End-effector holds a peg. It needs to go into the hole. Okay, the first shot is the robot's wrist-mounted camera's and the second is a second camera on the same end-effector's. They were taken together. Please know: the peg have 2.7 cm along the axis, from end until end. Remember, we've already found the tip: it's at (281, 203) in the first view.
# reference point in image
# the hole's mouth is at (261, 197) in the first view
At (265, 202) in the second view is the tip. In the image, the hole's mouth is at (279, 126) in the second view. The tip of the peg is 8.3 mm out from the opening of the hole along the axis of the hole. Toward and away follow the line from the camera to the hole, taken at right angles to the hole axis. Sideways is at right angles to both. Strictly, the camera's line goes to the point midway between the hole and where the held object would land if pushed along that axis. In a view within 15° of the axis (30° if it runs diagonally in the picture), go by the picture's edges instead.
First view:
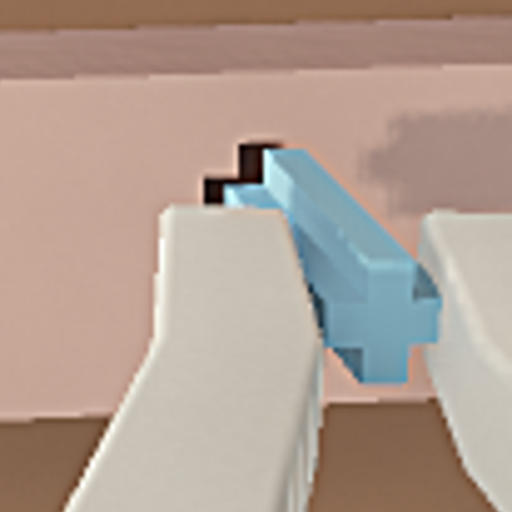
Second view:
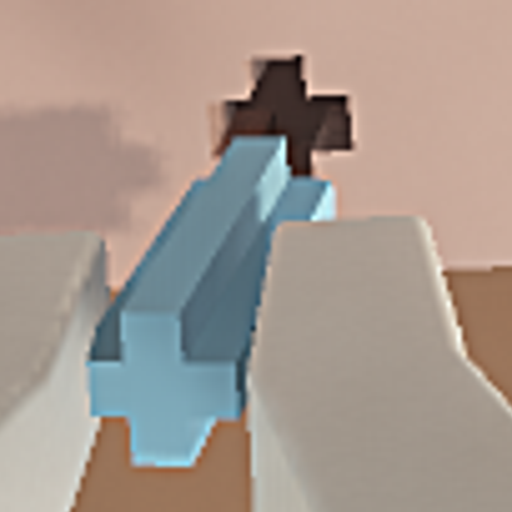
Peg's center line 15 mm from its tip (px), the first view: (336, 265)
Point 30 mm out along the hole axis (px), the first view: (335, 346)
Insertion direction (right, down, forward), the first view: [-0.11, -0.30, 0.95]
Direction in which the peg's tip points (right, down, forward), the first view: [-0.21, -0.24, 0.95]
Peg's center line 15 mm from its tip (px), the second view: (209, 297)
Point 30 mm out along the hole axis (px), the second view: (208, 283)
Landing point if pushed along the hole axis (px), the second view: (281, 163)
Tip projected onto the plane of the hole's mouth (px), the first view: (263, 167)
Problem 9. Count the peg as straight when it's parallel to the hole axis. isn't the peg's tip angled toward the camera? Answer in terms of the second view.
yes
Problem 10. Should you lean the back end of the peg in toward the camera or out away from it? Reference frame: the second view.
toward
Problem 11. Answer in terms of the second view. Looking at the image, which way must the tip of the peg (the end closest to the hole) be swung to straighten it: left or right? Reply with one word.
left
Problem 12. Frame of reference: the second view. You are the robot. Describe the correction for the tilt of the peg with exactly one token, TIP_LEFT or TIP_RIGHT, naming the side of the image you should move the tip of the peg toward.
TIP_LEFT
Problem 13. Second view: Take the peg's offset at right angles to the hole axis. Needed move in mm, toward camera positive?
2.5 mm
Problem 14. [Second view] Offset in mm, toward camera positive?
-2.5 mm
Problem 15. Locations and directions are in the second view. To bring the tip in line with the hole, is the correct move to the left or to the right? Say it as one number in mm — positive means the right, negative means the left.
-1.2
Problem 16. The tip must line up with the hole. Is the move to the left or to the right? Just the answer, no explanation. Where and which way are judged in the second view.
Left
